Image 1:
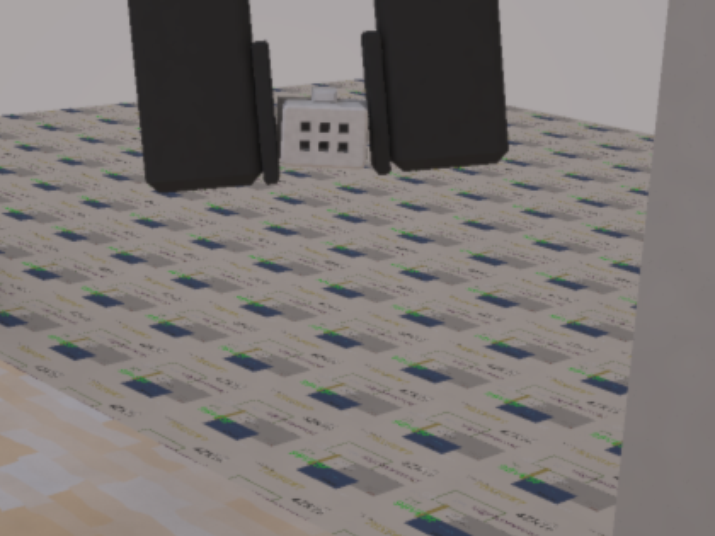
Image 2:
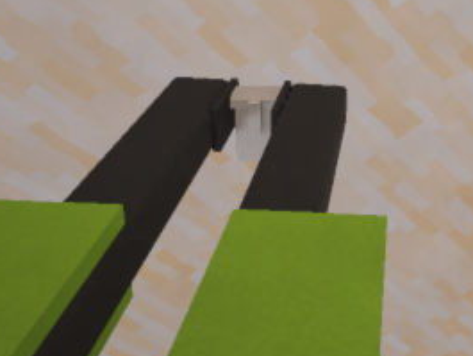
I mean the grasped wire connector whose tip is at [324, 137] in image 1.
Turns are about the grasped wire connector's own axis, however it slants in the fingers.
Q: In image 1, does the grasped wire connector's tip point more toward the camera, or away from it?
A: toward
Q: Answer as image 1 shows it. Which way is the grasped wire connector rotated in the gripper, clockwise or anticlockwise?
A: clockwise
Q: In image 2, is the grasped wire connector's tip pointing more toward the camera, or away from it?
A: away
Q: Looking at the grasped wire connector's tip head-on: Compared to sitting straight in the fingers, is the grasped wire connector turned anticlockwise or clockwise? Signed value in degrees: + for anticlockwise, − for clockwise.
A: -8
